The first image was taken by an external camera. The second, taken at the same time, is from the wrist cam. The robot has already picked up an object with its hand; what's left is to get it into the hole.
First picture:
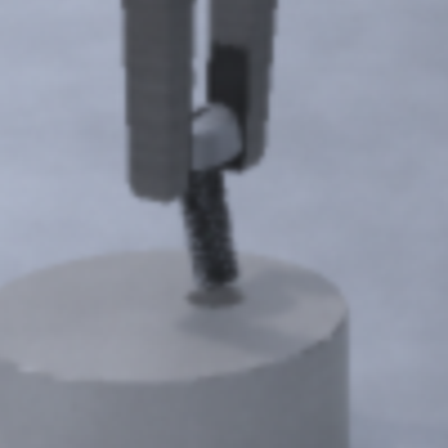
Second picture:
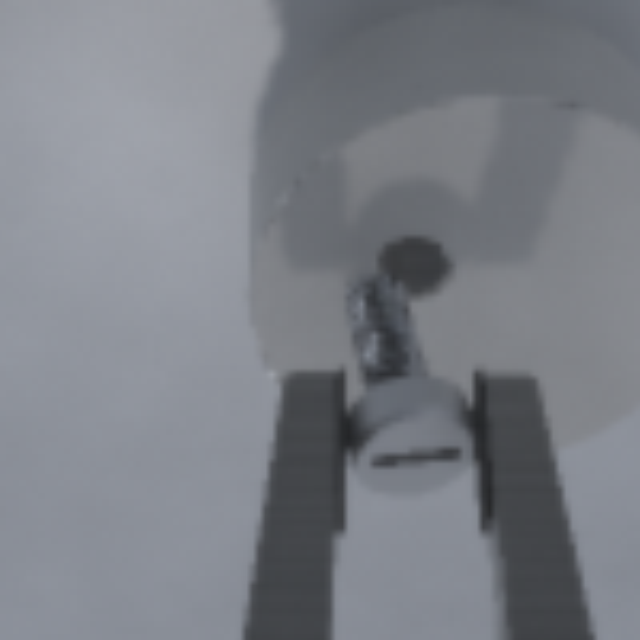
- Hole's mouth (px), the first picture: [217, 297]
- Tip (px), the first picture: [216, 278]
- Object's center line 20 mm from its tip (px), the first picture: [197, 166]
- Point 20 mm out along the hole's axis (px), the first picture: [213, 179]
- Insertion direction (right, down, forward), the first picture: [0.06, 0.90, 0.44]
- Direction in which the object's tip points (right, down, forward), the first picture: [0.19, 0.86, 0.48]
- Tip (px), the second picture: [373, 295]
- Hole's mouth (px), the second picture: [413, 269]
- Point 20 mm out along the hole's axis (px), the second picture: [426, 372]
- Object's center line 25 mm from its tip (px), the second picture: [411, 439]
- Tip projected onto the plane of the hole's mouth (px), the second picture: [373, 289]
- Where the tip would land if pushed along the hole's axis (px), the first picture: [217, 284]

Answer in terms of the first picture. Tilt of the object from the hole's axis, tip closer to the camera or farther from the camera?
Farther

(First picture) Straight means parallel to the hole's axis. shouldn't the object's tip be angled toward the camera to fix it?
yes

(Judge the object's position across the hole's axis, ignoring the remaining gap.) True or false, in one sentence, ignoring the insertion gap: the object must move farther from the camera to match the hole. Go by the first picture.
False, it must not move farther from the camera.

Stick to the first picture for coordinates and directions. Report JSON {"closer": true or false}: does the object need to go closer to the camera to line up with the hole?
{"closer": true}

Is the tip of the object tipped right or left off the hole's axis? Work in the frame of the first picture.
Right

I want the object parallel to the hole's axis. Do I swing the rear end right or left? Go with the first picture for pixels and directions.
Right
